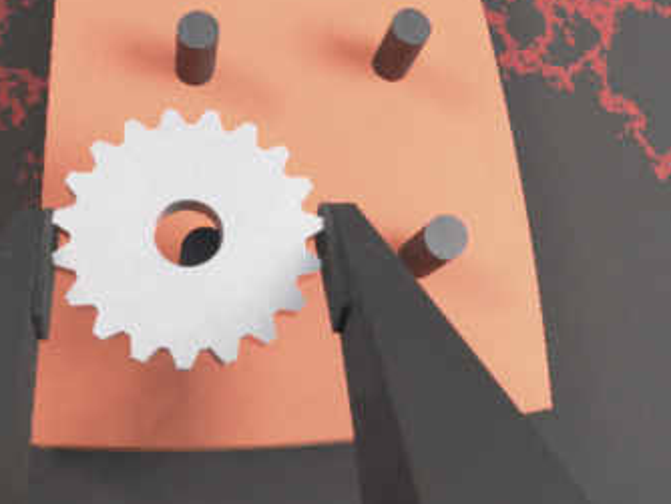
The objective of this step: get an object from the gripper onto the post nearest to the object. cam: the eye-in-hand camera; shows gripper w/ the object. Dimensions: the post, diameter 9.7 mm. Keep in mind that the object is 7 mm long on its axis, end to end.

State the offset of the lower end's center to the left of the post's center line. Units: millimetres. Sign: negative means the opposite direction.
+4
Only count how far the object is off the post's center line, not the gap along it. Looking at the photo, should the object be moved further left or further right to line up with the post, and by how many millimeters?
Further right, 4 mm
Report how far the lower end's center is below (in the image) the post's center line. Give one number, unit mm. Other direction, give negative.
+1
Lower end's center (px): [186, 242]
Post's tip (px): [205, 250]
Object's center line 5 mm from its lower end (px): [187, 236]
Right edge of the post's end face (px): [230, 249]
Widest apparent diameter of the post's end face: 50 px
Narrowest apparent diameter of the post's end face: 48 px
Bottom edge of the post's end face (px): [206, 274]
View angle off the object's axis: 14 deg
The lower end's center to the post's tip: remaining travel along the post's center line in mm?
Hard to tell when looking along the axis: probably 2 to 18 mm. A side view would help.
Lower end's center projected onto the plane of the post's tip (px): [184, 255]
